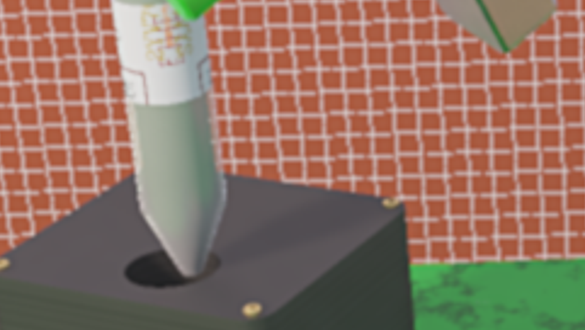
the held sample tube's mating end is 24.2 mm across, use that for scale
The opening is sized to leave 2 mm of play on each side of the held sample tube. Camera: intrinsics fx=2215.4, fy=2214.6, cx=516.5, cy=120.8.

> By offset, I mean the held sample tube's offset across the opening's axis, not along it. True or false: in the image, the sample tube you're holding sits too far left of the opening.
False

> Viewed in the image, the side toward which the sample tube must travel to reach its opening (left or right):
Left

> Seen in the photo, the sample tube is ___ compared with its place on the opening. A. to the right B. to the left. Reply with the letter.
A

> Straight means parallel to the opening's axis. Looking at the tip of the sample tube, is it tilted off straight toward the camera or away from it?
Away

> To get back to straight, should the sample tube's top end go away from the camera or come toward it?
Away

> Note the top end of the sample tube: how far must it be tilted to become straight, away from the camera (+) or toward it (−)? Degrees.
1.9°

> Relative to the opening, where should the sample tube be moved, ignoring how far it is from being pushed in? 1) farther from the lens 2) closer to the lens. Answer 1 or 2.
1
